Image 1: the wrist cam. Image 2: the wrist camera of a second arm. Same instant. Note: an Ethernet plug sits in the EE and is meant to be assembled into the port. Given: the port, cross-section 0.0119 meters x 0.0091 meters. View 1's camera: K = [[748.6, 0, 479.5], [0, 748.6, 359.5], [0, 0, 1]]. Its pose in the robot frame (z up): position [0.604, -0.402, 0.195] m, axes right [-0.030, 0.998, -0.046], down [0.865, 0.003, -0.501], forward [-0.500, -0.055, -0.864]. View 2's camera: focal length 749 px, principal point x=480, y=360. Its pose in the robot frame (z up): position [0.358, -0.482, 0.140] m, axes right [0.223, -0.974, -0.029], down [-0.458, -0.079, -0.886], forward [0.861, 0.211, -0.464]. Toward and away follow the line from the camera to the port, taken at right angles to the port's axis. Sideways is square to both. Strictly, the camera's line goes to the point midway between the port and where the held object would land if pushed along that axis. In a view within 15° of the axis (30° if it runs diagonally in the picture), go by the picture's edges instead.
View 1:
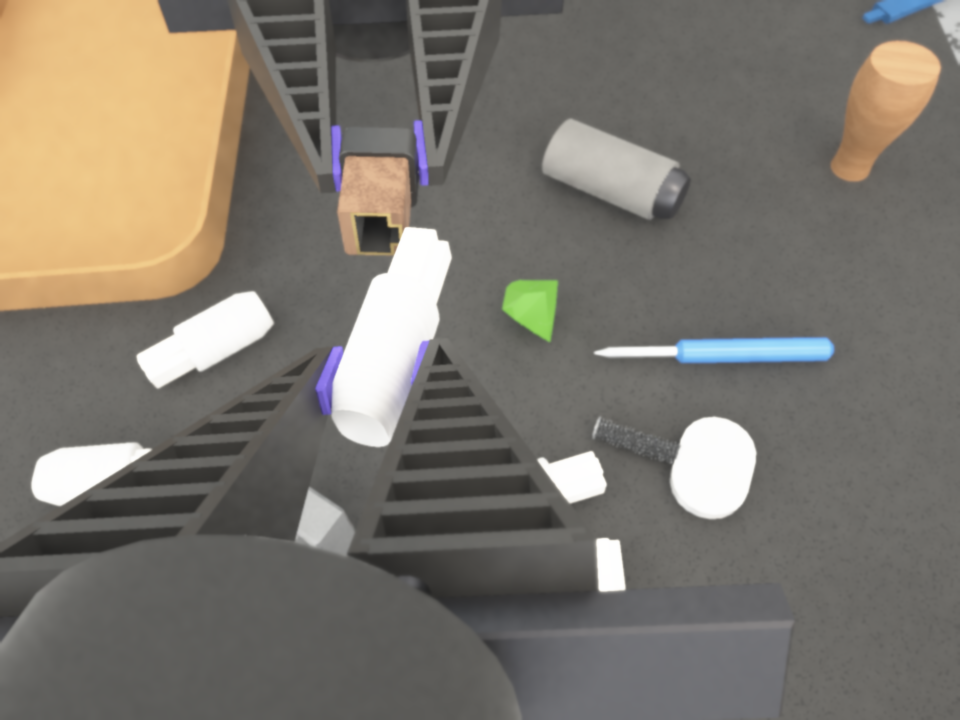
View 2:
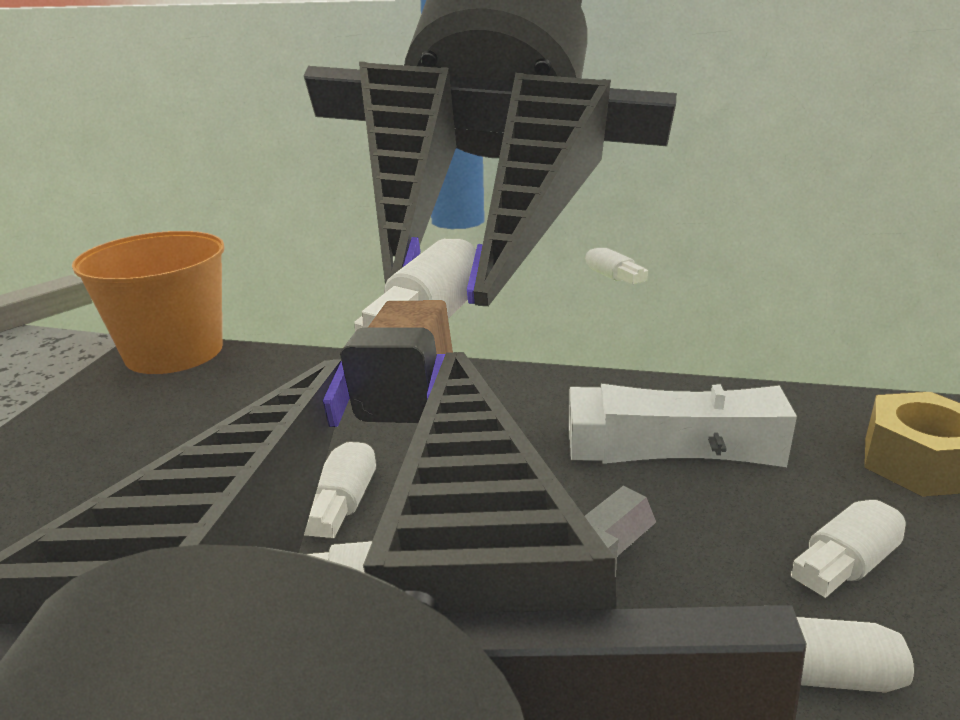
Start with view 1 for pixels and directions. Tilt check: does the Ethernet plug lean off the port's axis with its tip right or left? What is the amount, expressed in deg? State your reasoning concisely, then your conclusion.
Tip at x=425, y=246
30 mm back along its center line: x=385, y=359
If it were straight, that would be at x=418, y=363
The difference has a component of 33.1 px left
At about 5.07 px/mm, that's 33.1 / 5.07 = 6.5 mm
Its tail end leans asin(6.5 / 30) = 13° that way, so its tip points right
=> Right, 13°
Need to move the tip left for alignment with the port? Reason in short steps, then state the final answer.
Tip at x=425, y=246, port at x=373, y=234
Gap along the axis ≈ 1.0 mm
Pushed straight in, it lands at x=425, y=243
Its miss has a component of 53.1 px right
Scale that way ≈ 4.62 px/mm
Offset = 53.1 / 4.62 = 11.5 mm
=> Yes
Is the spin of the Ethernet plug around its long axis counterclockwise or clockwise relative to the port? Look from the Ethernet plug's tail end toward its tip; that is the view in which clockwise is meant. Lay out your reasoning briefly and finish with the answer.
Across its tip, its midline runs from x=406, y=244 to x=444, y=248
Matched to the port, that would run from x=406, y=242 to x=444, y=250
So it's rolled about 9° counterclockwise
=> Counterclockwise
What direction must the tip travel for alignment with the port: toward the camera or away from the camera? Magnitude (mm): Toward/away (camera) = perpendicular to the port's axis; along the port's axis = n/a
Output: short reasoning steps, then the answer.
View 1: tip at x=425, y=246, port at x=373, y=234
View 2: tip at x=375, y=337, port at x=419, y=329
Let g be the gap along the axis, d the offset away from view 1's camera, and s the offset to the right in view 1
s ≈ 11.5 mm
In view 1 it looks 1.1 mm out along the axis: 0.75 g + 0.66 d - 0.03 s = 1.1
In view 2 it looks -6.7 mm out along the axis: 0.53 g - 0.63 d - 0.57 s = -6.7
Solving: g = 1.0 mm, d = 1.1 mm
=> Toward, 1.1 mm
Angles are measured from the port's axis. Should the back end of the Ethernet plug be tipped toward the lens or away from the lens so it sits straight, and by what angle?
Toward the lens, 2°
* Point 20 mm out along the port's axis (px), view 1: x=364, y=309
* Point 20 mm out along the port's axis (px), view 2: x=441, y=291
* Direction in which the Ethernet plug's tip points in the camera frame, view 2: [-0.41, 0.47, -0.78]
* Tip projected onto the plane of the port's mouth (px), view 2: x=373, y=339
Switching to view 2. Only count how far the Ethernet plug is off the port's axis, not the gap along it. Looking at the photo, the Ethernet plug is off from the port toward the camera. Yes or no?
No
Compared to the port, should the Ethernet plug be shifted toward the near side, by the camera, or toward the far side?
Toward the near side, 8.8 mm.
